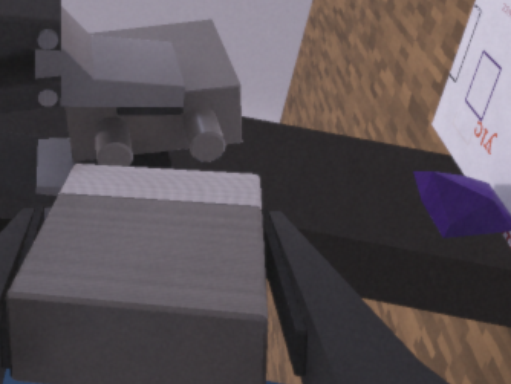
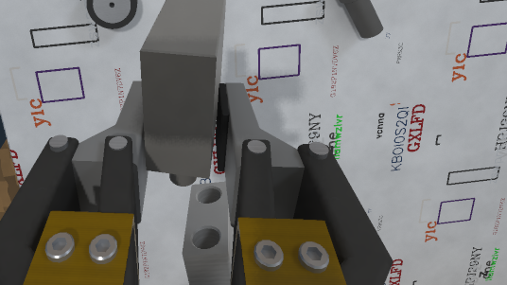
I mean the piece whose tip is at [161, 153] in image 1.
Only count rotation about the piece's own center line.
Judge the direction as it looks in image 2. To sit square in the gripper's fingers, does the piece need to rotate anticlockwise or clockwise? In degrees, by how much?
anticlockwise, 7 deg
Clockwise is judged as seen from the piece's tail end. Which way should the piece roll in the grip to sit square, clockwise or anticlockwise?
anticlockwise
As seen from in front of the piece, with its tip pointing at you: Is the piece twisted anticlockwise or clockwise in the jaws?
anticlockwise
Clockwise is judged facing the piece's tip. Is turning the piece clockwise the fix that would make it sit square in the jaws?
yes
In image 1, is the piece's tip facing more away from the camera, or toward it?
toward
